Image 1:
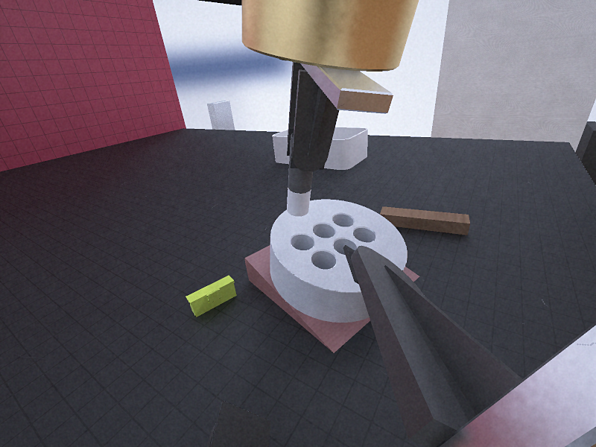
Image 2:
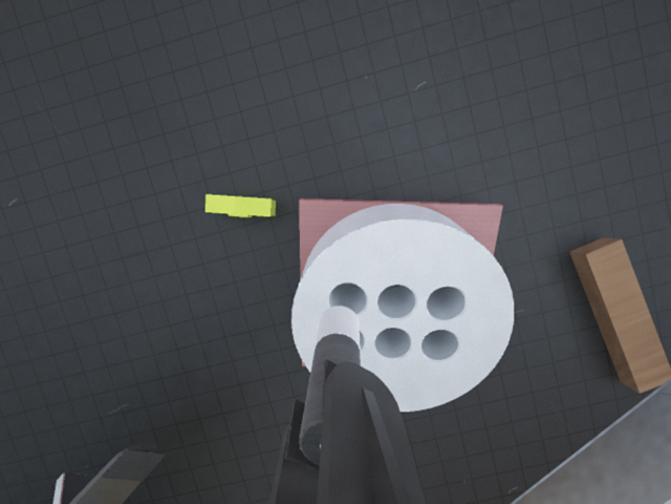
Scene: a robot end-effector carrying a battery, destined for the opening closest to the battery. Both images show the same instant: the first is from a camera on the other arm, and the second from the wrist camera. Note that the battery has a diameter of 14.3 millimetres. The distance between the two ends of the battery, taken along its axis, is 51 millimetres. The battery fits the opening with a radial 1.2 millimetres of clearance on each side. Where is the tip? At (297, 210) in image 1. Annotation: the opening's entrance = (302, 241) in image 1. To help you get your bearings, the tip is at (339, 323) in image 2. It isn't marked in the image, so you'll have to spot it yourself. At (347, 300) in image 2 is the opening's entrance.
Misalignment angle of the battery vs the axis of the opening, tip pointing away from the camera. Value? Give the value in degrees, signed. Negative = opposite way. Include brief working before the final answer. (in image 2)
If it were straight, the battery would be seen about 32° from end-on
It's seen about 32° from end-on
Its rear end leans 32 - 32 = 0°
=> 0
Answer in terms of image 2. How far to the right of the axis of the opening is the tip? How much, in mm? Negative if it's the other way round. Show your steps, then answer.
Tip at (339, 323), opening at (347, 300)
Gap along the axis ≈ 25.8 mm
Pushed straight in, it lands at (341, 291)
Its miss has a component of 7.0 px to the left
Scale that way ≈ 2.29 px/mm
Offset = 7.0 / 2.29 = 3.1 mm
=> -3.1
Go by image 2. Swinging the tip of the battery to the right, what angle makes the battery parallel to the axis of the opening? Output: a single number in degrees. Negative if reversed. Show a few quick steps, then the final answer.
Tip at (339, 323)
20 mm back along its center line: (336, 358)
If it were straight, that would be at (337, 358)
The difference has a component of 0.2 px to the left
At about 3.29 px/mm, that's 0.2 / 3.29 = 0.1 mm
Its rear end leans asin(0.1 / 20) = 0° that way
=> 0
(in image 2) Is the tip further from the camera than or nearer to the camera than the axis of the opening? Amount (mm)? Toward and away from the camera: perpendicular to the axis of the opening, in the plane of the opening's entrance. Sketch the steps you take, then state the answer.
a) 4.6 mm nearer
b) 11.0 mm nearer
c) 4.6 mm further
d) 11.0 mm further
Image 2: tip at (339, 323), opening at (347, 300)
Image 1: tip at (297, 210), opening at (302, 241)
Let g be the gap along the axis, d the offset away from image 2's camera, and s the offset to the right in image 2
s ≈ -3.1 mm
In image 2 it looks 8.0 mm out along the axis: 0.47 g + 0.88 d + 0.02 s = 8.0
In image 1 it looks 19.8 mm out along the axis: 0.74 g - 0.47 d + 0.48 s = 19.8
Solving: g = 25.8 mm, d = -4.6 mm
=> a
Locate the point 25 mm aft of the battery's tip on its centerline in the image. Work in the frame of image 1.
(300, 176)
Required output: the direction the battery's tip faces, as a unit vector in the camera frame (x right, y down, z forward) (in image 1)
[-0.07, 0.78, 0.63]
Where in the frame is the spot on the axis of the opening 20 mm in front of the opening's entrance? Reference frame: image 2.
(347, 325)
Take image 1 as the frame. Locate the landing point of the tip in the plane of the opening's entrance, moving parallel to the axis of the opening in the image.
(295, 239)
